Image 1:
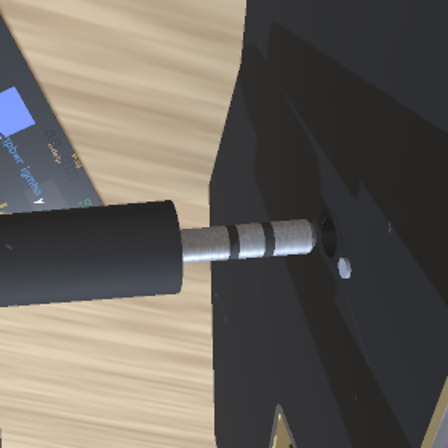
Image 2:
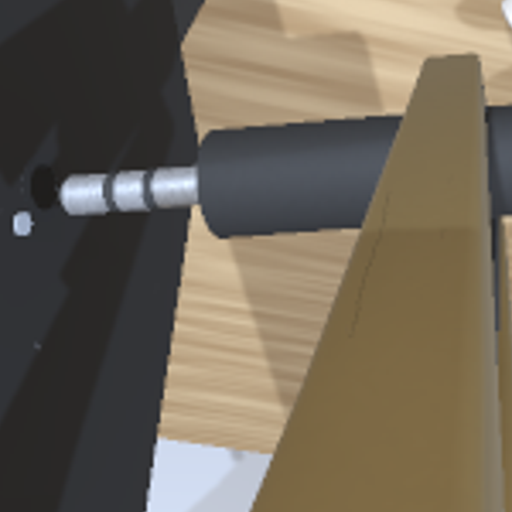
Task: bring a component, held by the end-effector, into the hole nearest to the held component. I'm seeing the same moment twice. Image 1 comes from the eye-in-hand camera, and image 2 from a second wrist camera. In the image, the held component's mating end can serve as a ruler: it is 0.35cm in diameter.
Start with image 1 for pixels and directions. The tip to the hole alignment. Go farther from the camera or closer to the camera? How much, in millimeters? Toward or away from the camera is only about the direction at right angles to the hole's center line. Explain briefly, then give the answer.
Image 1: tip at [311, 235], hole at [329, 237]
Image 2: tip at [67, 196], hole at [43, 187]
Let g be the gap along the axis, d the offset away from image 1's camera, and s the offset downward in image 1
s ≈ -0.4 mm
In image 1 it looks 1.7 mm out along the axis: 0.94 g + 0.34 d = 1.7
In image 2 it looks 1.0 mm across the axis (down is positive): -0.97 d - 0.23 s = 1.0
Solving: g = 2.1 mm, d = -0.9 mm
=> 0.9 mm farther

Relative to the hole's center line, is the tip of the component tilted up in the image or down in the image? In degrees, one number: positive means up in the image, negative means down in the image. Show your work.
Tip at [311, 235]
30 mm back along its center line: [19, 259]
If it were straight, that would be at [19, 259]
The difference has a component of 0.0 px up in the image
At about 9.53 px/mm, that's 0.0 / 9.53 = 0.0 mm
Its tail end leans asin(0.0 / 30) = 0° that way
=> 0

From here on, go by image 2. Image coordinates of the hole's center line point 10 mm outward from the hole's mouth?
[150, 178]

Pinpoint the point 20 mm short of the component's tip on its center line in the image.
[284, 178]

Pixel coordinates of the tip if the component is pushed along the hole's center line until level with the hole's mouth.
[45, 197]

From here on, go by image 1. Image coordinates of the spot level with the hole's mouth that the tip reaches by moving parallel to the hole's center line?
[332, 234]
